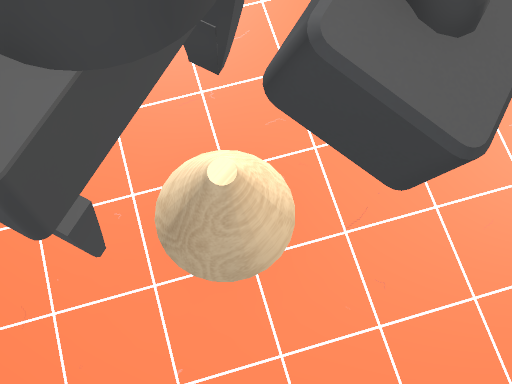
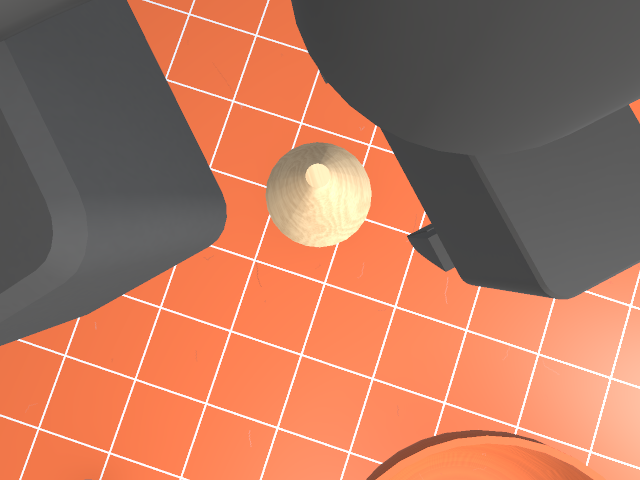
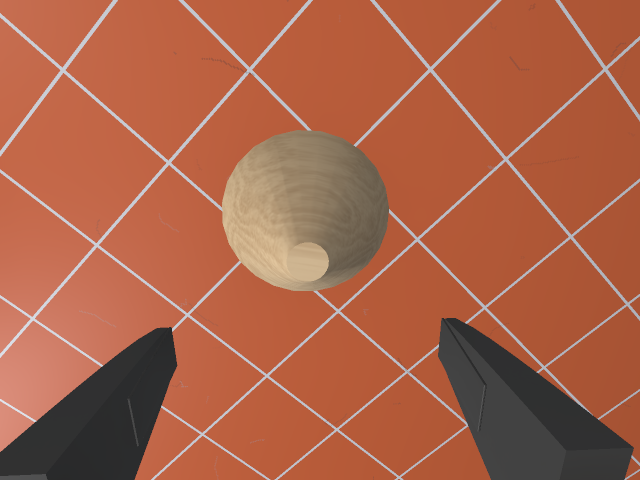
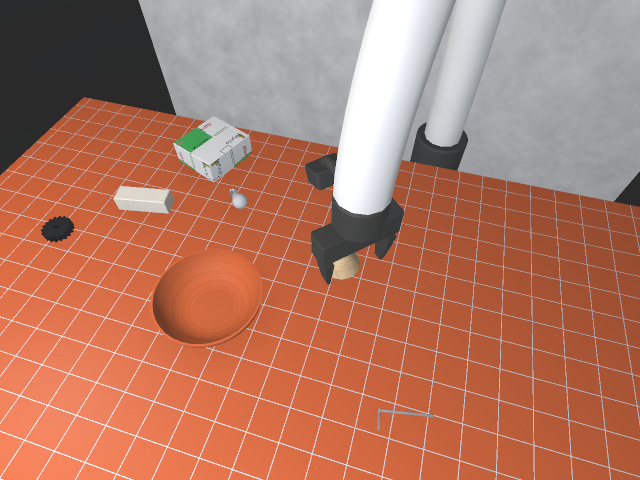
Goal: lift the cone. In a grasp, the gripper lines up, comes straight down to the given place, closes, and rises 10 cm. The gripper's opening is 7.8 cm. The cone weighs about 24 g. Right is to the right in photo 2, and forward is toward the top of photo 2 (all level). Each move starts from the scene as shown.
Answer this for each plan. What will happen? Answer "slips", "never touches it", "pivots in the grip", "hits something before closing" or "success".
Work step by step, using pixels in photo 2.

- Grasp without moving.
Open fingertips: [338, 77] and [419, 229]
Their height above the table: 2.8 cm
Way in: clear.
Between the pads: nothing. They close 1.2 cm to the side of it.
Answer: never touches it

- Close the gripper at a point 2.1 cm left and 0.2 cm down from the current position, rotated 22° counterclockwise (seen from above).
Open fingertips: [268, 99] and [399, 208]
Their height above the table: 2.6 cm
Way in: clear.
The fingers overlap it by 0.9 cm from their tips.
They meet a corner or a slope.
That's too steep for friction to hold.
Answer: slips
